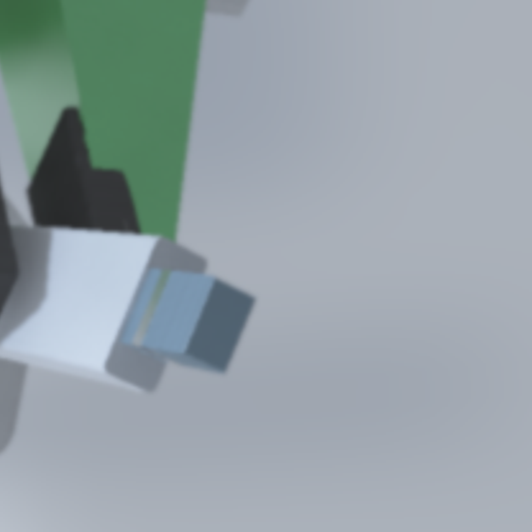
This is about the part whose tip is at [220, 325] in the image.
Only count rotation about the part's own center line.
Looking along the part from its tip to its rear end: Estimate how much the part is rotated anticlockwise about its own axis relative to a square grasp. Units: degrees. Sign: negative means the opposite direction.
-20
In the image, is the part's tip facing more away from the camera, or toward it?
toward
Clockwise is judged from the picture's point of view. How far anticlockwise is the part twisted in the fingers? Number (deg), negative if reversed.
-20
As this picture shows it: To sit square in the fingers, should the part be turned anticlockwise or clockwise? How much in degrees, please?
anticlockwise, 20°
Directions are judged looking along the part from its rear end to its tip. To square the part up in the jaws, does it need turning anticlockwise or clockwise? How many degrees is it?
clockwise, 20°
